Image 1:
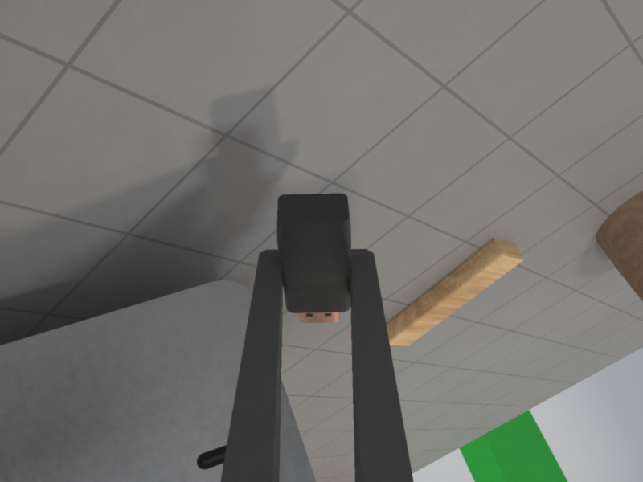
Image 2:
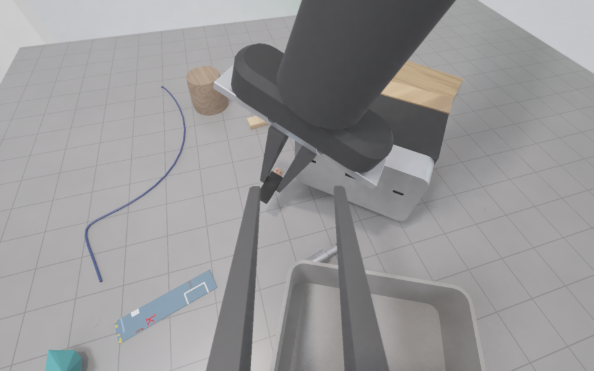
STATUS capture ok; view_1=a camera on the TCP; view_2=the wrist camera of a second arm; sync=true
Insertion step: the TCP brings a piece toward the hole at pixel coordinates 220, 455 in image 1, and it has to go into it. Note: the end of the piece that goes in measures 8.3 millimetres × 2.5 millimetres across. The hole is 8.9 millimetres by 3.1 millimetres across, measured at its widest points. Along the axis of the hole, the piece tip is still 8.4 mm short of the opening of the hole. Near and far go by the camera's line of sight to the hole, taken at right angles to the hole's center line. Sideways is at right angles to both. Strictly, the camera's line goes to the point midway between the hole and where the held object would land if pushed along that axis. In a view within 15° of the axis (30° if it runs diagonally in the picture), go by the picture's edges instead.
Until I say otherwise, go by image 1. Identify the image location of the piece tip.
x=319, y=317
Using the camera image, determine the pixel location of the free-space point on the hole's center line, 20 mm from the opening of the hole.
x=204, y=424
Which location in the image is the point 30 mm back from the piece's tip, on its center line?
x=313, y=225
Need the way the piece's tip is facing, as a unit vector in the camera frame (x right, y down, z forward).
[0.03, 0.59, 0.80]
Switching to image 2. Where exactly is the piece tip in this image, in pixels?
x=280, y=169
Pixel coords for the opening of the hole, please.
x=311, y=160
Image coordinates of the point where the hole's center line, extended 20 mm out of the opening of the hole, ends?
x=301, y=177
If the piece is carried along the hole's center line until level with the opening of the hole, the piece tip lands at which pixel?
x=284, y=163
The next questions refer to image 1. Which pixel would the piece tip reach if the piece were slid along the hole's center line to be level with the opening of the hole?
x=319, y=335
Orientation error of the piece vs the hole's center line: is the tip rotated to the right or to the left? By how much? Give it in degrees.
right, 1°
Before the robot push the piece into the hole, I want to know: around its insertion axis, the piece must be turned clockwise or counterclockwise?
Counterclockwise
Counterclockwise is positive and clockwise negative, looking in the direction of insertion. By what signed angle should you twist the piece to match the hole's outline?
+19°
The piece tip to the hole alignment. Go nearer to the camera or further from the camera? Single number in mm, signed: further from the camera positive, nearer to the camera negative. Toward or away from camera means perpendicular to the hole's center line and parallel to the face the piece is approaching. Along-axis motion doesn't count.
-20.4
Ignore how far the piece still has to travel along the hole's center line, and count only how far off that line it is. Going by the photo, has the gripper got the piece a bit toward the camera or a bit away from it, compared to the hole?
A bit away from the camera, 20.4 mm.
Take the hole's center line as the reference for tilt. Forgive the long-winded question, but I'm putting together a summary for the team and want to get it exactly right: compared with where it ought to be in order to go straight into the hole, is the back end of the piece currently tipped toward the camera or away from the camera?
Away
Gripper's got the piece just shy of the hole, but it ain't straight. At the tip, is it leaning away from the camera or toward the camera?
Toward
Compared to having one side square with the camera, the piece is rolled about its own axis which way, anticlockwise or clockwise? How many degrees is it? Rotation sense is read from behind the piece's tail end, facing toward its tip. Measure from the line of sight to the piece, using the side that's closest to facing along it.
clockwise, 3°
